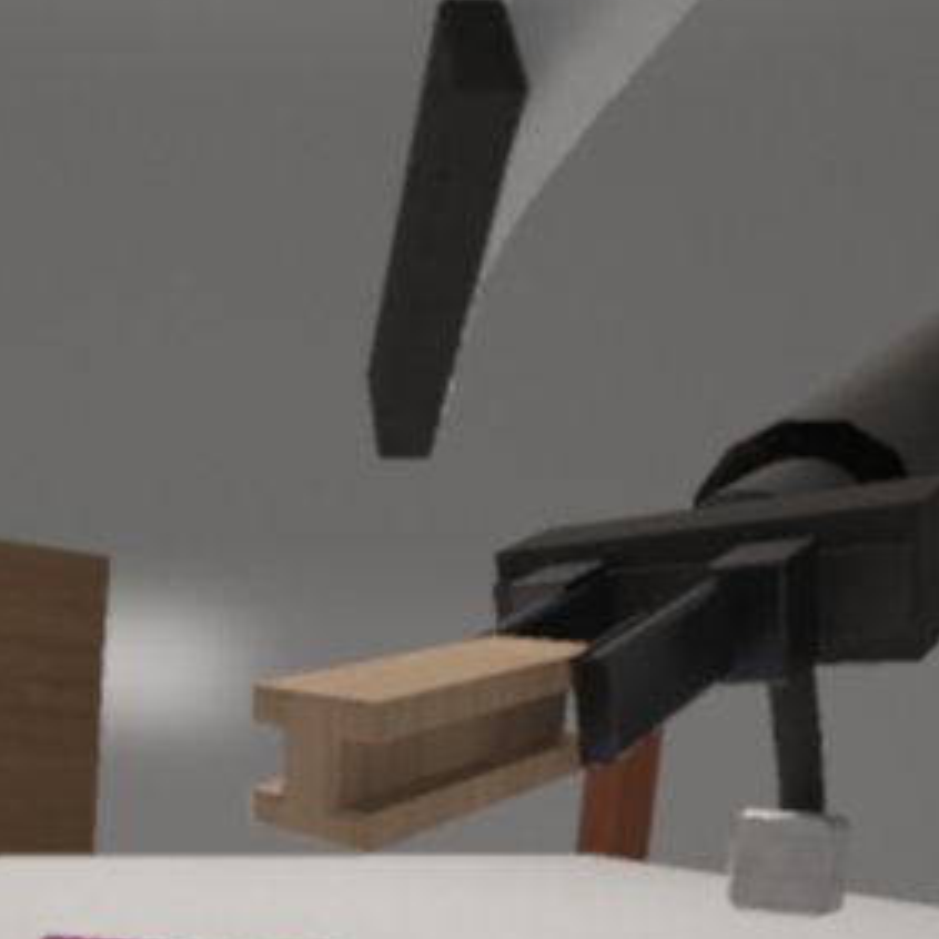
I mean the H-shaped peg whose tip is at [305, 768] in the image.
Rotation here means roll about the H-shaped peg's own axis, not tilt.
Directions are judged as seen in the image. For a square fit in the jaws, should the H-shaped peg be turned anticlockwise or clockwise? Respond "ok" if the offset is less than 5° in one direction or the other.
anticlockwise

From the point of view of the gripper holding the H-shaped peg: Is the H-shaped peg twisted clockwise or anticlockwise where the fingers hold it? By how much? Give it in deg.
anticlockwise, 8°
